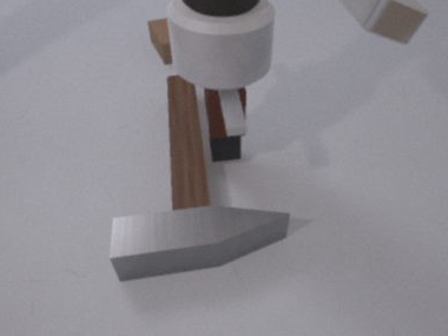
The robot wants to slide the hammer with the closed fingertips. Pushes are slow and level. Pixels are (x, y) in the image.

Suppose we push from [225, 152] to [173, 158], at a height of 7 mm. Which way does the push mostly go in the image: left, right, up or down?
left

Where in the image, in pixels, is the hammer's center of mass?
[188, 228]

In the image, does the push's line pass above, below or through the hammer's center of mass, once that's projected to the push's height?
Above it

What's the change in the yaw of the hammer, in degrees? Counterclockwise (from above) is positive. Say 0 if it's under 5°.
25
